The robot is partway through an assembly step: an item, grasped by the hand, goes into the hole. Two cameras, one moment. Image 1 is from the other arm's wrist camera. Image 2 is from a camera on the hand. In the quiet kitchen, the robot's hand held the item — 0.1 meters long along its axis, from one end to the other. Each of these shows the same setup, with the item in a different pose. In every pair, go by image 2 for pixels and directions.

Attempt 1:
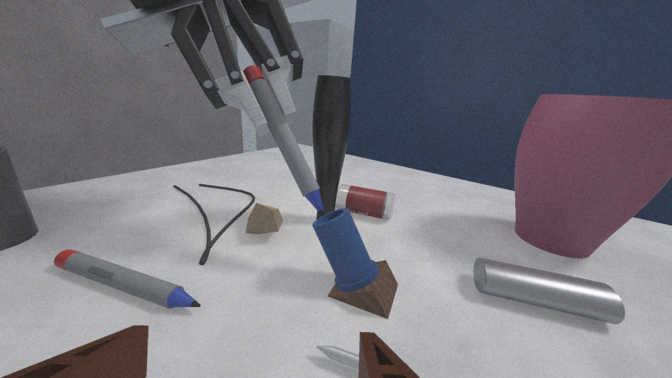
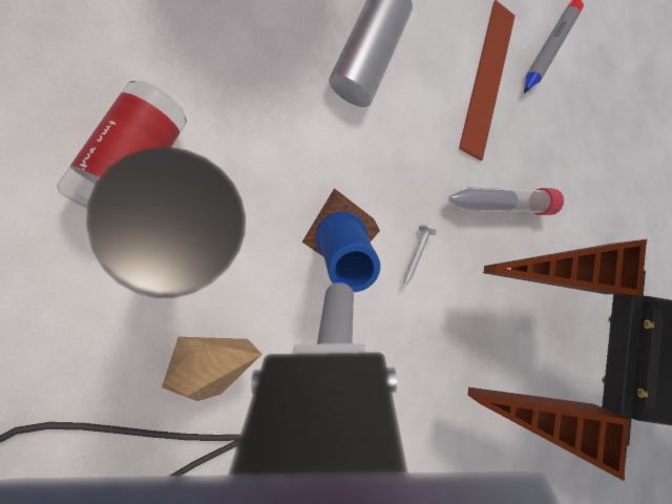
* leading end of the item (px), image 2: (341, 276)
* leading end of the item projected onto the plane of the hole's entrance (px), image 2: (341, 276)
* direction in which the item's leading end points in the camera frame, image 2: [0.06, -0.40, 0.91]
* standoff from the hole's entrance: 0.7 mm

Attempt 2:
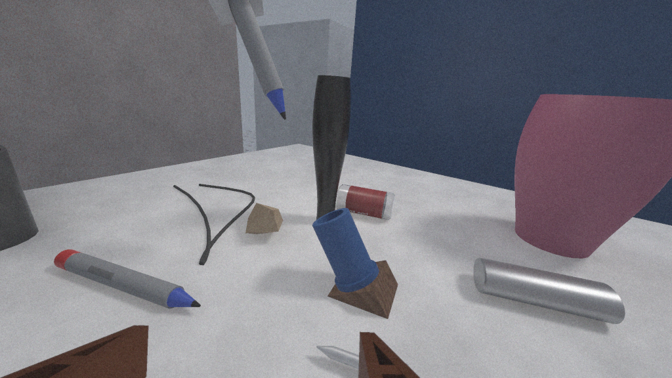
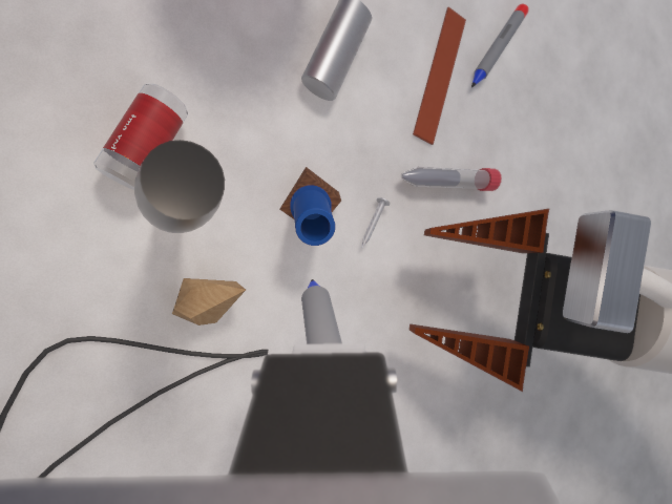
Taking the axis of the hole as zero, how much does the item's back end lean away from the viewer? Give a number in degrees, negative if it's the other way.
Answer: -3
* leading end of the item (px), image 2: (312, 280)
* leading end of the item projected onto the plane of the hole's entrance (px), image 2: (304, 227)
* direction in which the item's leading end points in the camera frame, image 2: [-0.14, -0.38, 0.91]
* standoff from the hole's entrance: 60.8 mm
